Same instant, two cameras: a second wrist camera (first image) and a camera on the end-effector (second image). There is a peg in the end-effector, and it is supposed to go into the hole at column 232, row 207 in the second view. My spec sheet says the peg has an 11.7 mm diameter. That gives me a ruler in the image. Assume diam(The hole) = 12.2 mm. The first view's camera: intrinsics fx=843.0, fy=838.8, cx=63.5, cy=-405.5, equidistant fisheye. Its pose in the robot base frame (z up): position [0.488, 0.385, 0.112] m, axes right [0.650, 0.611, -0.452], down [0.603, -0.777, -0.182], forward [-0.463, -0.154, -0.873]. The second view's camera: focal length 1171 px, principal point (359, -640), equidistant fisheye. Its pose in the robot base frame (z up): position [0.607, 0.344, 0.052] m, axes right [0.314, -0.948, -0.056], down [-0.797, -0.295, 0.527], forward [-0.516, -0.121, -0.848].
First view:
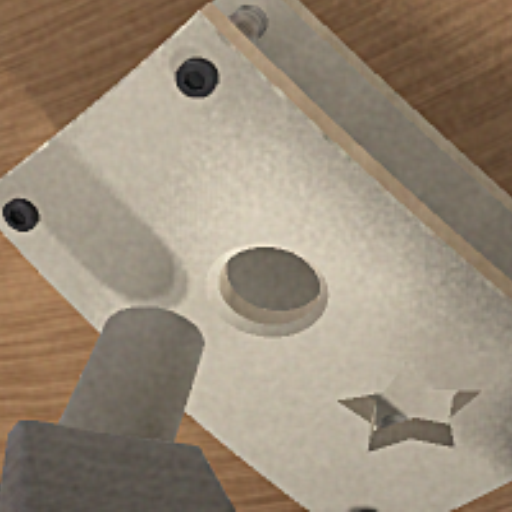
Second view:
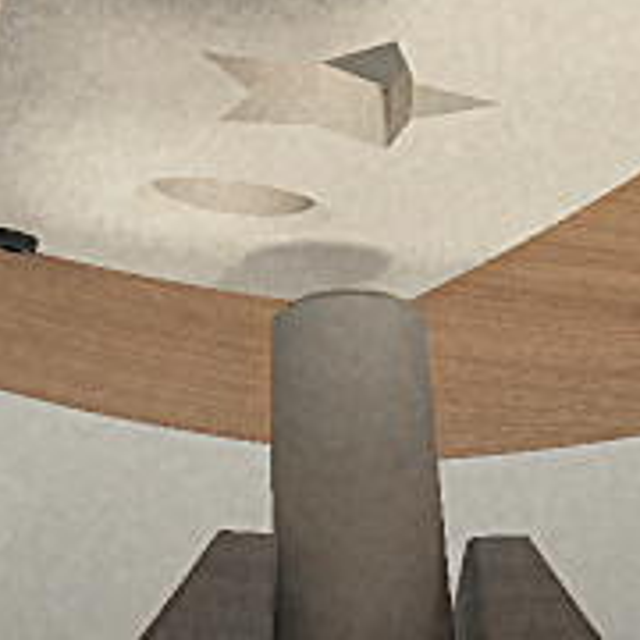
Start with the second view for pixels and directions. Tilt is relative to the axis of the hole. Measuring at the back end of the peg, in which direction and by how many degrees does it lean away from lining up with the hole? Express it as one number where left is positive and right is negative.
-5°
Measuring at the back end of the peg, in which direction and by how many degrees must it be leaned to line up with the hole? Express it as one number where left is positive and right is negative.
+5°
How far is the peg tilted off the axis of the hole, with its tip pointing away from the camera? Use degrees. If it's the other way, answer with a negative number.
12
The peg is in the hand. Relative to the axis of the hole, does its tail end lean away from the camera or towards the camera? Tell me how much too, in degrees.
towards, 12 deg
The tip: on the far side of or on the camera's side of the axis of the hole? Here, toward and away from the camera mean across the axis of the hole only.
far side
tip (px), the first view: (155, 332)
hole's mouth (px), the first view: (266, 292)
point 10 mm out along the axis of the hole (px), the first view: (241, 339)
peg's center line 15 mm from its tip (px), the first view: (119, 424)
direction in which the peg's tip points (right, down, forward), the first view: [0.32, 0.02, 0.95]
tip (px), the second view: (346, 312)
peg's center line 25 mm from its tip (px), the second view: (361, 604)
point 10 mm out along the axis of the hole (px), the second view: (217, 329)
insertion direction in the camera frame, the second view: [0.06, -0.53, 0.85]
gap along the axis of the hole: 6 mm
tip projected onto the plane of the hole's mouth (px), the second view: (351, 242)
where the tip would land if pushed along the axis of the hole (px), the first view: (174, 305)
